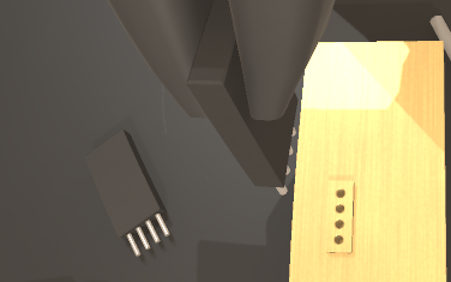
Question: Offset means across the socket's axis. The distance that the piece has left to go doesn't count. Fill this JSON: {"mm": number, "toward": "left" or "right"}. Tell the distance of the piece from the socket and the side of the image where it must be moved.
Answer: {"mm": 2, "toward": "right"}

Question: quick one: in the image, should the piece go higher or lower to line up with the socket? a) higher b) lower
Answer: b

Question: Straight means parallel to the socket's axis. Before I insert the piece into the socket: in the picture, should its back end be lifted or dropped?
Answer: Dropped
